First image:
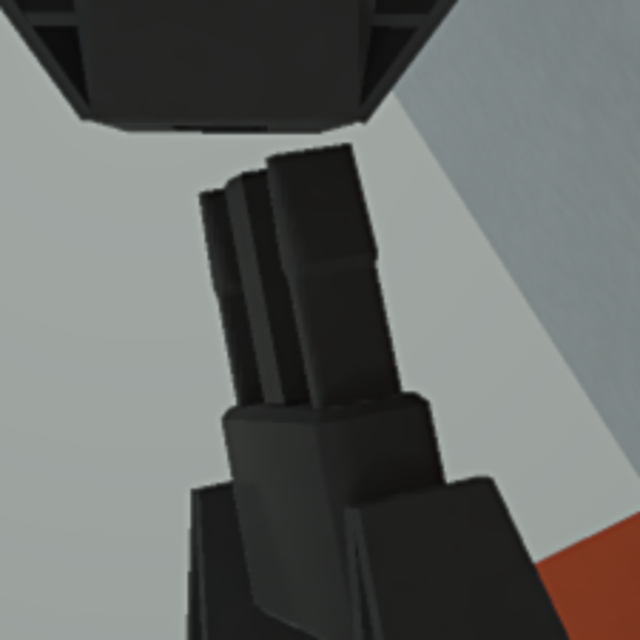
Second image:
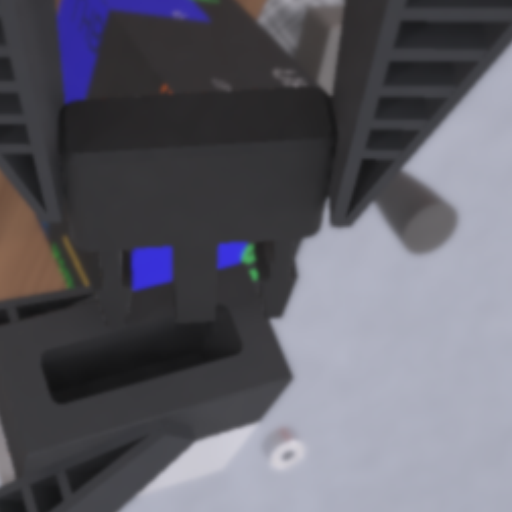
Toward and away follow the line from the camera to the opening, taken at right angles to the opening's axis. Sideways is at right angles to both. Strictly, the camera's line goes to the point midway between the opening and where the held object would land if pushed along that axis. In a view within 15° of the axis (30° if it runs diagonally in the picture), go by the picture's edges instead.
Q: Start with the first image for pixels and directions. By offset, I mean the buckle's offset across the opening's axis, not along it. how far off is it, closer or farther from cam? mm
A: farther, 9.4 mm

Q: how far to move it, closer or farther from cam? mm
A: closer, 9.4 mm

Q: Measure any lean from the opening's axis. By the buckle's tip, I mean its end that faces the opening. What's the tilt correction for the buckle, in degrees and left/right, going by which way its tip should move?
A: 11° right

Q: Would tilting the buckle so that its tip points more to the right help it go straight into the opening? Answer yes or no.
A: yes

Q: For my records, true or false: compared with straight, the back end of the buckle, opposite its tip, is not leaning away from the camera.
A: True

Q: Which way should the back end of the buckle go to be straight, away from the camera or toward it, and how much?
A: Away from the camera, 6 degrees.

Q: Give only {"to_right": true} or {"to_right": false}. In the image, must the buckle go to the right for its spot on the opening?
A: {"to_right": false}

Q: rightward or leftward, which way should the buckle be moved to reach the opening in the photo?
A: leftward
